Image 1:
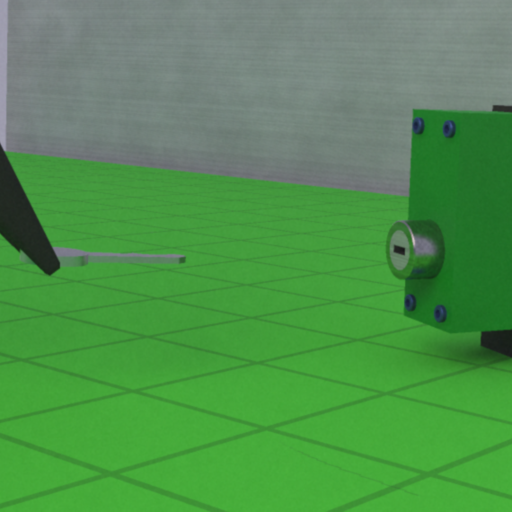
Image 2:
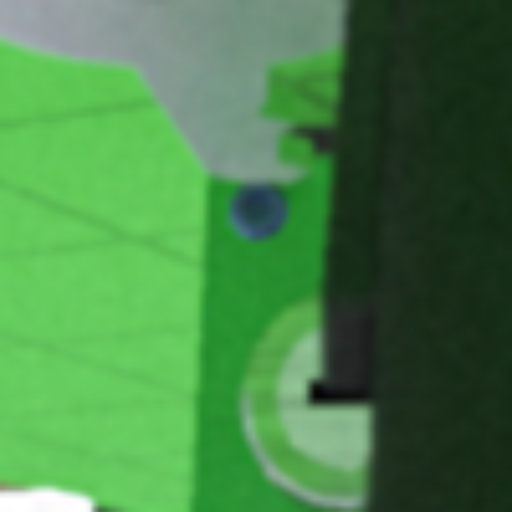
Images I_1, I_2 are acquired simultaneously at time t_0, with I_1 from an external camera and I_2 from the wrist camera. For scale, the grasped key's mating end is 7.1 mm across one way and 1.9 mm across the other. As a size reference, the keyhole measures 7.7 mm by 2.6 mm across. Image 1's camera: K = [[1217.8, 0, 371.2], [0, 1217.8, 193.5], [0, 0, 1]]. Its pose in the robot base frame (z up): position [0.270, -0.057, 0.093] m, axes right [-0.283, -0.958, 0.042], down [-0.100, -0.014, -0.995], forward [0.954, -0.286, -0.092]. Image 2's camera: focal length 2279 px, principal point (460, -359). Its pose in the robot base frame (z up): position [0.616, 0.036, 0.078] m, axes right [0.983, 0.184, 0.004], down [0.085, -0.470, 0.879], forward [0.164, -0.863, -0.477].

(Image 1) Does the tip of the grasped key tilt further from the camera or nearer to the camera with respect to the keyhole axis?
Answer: Further

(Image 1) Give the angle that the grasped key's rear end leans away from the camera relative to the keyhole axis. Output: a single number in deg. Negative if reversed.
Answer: -2.5

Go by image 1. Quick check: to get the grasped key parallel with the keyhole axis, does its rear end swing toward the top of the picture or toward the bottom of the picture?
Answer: Down

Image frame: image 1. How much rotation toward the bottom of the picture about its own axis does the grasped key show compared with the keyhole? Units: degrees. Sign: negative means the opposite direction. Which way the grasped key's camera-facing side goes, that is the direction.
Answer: 0.5
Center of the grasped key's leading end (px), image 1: (184, 258)
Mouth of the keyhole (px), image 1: (399, 250)
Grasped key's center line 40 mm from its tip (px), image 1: (51, 256)
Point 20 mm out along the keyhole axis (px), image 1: (344, 251)
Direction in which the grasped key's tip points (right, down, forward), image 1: [0.86, 0.04, 0.50]
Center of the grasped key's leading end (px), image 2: (269, 167)
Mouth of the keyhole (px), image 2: (348, 393)
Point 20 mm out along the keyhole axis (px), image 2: (334, 348)
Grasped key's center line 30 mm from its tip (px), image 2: (196, 39)
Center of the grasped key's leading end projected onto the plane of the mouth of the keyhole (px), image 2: (339, 387)
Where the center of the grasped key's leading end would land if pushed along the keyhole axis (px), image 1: (400, 251)
